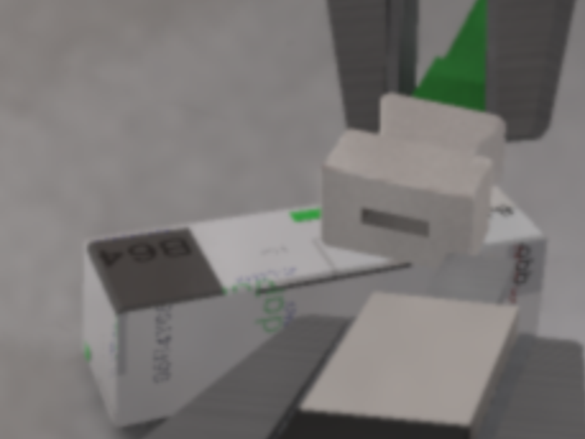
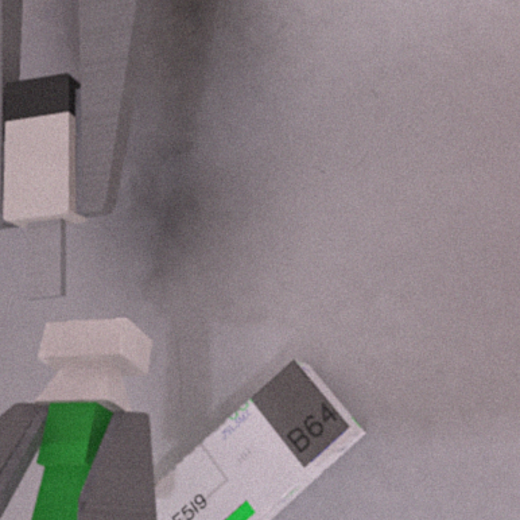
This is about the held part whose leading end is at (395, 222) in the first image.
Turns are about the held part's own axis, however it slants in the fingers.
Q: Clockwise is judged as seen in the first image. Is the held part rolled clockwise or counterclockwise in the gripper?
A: clockwise

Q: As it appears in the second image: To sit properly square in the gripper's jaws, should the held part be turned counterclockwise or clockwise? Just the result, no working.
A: clockwise

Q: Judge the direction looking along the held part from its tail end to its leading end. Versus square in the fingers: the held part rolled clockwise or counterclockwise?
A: counterclockwise

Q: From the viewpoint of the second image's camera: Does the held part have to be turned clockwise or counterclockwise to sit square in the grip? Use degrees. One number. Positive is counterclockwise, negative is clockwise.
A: -21
